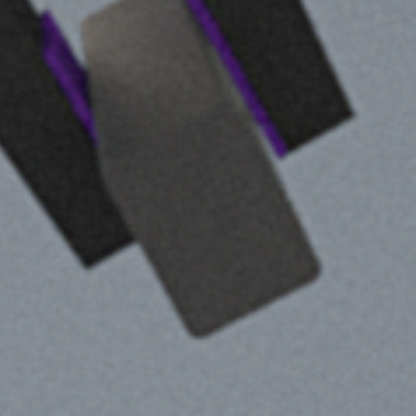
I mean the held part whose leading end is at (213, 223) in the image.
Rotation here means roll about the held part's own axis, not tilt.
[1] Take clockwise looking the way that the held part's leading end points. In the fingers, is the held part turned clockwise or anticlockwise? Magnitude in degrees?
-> Anticlockwise, 2 deg
